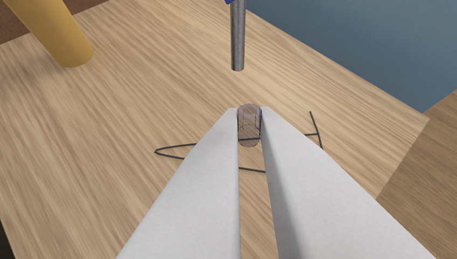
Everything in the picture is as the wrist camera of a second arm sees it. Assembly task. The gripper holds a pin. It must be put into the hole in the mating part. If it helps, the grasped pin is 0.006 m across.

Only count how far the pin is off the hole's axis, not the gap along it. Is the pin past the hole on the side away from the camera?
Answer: No
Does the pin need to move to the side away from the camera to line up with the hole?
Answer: Yes
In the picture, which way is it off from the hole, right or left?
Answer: left
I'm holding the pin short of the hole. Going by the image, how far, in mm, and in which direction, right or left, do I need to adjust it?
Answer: 6.4 mm, right
